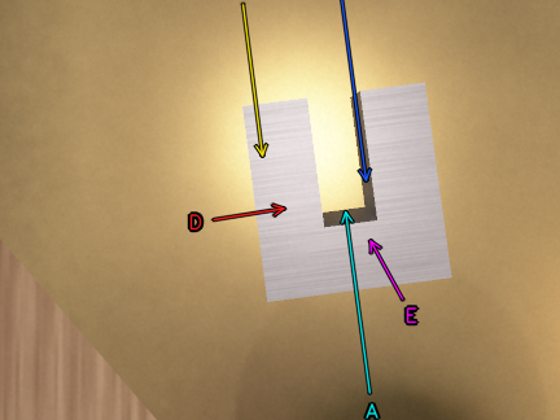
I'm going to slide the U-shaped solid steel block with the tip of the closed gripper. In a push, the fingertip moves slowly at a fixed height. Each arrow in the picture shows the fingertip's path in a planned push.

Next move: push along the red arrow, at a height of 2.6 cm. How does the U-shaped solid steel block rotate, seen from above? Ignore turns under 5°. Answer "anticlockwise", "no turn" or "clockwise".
no turn
